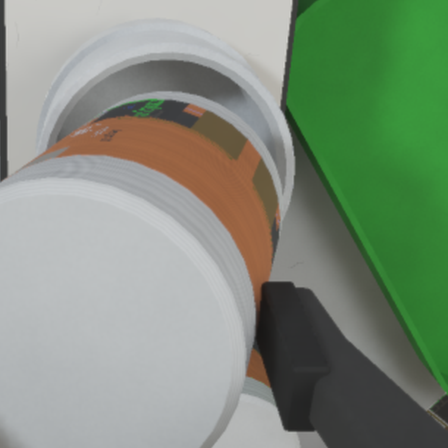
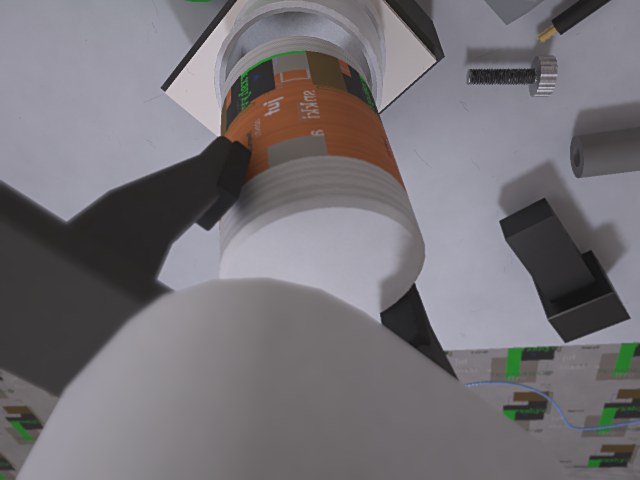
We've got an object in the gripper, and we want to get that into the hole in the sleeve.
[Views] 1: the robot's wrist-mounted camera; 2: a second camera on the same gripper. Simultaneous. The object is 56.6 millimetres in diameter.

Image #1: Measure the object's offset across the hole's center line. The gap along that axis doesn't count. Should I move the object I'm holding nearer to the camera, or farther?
I should move it nearer.

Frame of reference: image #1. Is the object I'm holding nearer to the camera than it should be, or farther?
It's farther than it should be.
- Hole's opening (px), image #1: (164, 179)
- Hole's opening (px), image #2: (297, 91)
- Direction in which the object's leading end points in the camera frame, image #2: [-0.12, -0.73, 0.67]
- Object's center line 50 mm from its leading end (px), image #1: (120, 276)
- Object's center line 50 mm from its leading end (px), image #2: (310, 192)
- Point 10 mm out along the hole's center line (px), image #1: (167, 189)
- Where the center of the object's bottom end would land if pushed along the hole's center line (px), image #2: (301, 88)
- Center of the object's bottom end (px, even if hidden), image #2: (296, 104)
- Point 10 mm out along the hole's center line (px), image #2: (294, 101)
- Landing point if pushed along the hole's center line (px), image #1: (163, 188)
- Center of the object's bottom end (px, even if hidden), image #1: (168, 206)

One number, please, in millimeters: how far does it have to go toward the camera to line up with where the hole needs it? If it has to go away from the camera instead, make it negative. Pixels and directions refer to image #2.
-2.0 mm

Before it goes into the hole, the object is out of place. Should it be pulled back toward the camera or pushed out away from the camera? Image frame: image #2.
Pushed out
